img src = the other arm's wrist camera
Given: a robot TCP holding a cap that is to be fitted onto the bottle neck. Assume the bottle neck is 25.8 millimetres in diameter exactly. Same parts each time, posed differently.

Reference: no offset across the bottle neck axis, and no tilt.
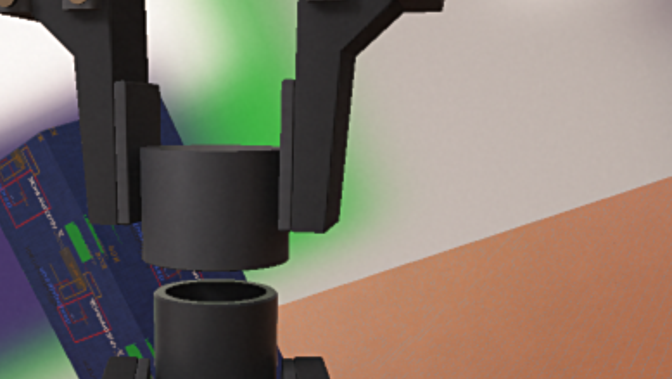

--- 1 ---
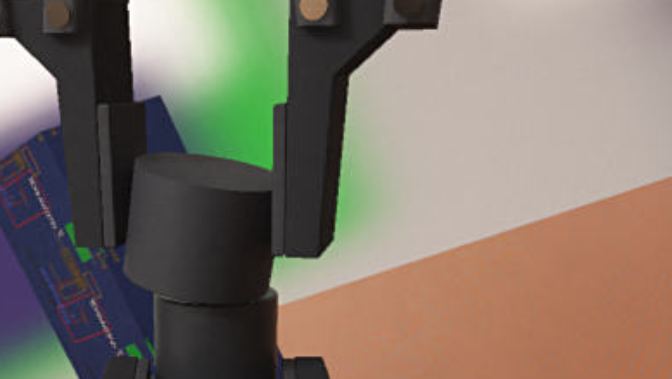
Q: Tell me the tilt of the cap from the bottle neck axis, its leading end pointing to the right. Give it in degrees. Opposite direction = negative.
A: -8
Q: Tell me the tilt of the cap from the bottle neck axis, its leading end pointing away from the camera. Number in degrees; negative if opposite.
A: 8
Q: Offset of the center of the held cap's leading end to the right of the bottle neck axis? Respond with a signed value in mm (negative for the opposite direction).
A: -4
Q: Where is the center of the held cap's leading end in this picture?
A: (196, 277)
